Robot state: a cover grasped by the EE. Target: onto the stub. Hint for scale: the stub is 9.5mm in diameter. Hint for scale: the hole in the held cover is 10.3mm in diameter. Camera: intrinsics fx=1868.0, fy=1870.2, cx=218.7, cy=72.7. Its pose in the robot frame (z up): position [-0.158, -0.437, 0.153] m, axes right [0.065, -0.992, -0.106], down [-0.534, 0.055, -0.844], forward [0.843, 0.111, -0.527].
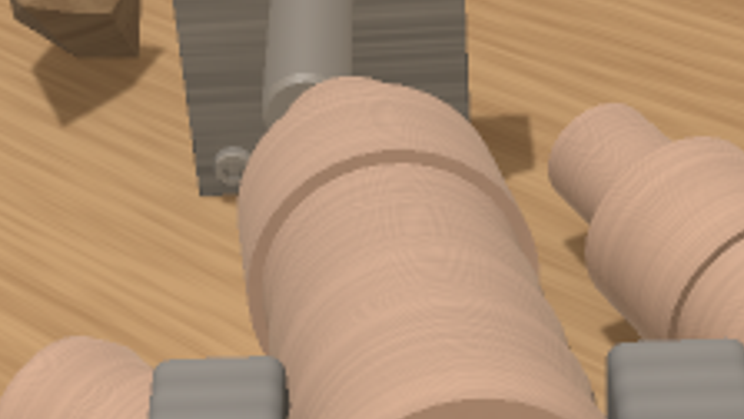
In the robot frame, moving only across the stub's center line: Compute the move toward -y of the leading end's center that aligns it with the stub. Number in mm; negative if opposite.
-5

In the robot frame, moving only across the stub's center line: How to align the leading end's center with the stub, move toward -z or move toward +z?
-z

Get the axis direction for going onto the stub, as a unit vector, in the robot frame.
[1.00, 0.00, 0.00]

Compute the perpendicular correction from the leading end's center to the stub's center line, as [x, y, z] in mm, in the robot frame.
[0.0, 4.6, -1.6]

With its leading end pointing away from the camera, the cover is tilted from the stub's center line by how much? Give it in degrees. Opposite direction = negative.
+15

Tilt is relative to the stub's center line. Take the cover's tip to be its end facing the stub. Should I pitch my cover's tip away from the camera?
No.

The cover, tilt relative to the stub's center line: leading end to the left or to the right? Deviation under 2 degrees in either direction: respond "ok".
left

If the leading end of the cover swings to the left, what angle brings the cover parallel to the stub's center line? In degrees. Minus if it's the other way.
-6

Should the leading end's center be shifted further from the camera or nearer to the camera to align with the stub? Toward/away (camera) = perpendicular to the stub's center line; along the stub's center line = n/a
further

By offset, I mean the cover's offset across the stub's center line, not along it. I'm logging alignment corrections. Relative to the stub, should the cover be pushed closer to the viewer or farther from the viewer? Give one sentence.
It should be pushed farther from the viewer.

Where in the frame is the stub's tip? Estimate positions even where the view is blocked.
(306, 114)

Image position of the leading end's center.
(349, 145)

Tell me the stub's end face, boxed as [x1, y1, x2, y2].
[267, 82, 345, 146]

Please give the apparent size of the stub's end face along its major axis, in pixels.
78

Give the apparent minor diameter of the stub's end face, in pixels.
64

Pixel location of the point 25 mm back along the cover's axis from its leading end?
(379, 240)

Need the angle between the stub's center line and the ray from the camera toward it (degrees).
34

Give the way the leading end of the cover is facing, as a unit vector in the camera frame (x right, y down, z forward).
[-0.04, -0.30, 0.95]

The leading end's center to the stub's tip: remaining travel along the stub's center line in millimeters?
8 mm

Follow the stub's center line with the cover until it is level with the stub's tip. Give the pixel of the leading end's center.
(349, 99)
